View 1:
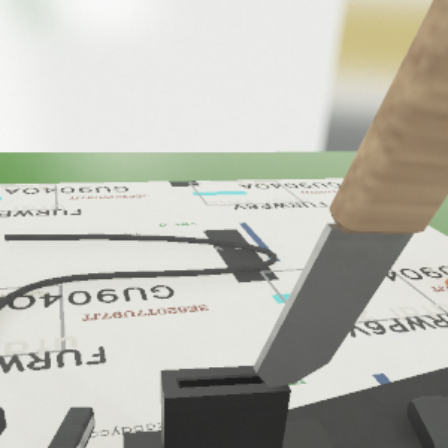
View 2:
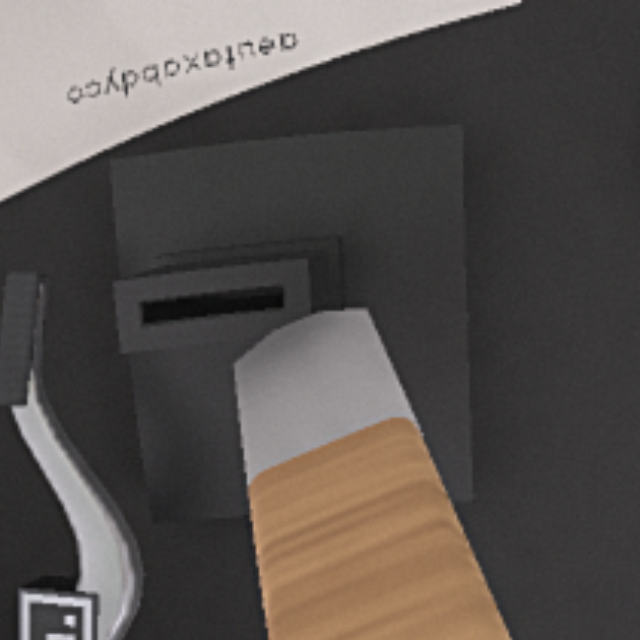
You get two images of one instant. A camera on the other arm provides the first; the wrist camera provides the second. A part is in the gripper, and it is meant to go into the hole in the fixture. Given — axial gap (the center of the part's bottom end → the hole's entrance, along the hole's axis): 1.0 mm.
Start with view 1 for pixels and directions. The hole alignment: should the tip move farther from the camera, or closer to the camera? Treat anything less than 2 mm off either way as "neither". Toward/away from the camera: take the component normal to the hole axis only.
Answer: neither

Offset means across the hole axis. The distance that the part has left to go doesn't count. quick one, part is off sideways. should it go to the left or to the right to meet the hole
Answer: to the left

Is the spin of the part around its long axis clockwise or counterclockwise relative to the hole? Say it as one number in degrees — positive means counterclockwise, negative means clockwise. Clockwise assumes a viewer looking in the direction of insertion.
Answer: 16

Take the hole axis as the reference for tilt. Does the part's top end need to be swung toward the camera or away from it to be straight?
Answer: The top end needs to be swung away from the camera.

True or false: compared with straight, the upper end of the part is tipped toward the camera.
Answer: True

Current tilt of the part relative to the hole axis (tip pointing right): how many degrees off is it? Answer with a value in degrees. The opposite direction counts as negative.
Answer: -15

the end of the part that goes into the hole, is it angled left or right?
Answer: left

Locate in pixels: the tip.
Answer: (281, 384)

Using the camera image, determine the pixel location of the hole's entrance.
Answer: (224, 380)

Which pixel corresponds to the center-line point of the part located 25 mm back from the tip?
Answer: (319, 318)

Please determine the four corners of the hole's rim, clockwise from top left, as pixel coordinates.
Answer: (178, 378), (267, 374), (270, 381), (180, 386)

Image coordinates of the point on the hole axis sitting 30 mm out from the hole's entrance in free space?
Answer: (231, 280)

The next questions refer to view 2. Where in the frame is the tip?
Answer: (297, 323)

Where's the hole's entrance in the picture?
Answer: (211, 305)

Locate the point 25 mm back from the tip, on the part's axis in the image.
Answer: (312, 381)

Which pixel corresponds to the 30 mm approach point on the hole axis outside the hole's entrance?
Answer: (167, 329)

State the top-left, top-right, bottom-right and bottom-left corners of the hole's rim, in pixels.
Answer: (141, 304), (282, 288), (283, 308), (143, 324)

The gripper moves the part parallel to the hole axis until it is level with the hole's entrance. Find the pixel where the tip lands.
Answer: (298, 323)

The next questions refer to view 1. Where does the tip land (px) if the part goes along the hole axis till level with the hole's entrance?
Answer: (280, 387)

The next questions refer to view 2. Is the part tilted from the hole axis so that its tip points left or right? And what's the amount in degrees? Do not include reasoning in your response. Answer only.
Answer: 12° left

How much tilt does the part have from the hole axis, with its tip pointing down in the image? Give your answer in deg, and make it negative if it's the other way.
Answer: -14

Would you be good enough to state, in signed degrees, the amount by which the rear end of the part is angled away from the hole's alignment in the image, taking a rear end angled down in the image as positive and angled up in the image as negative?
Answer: +14°
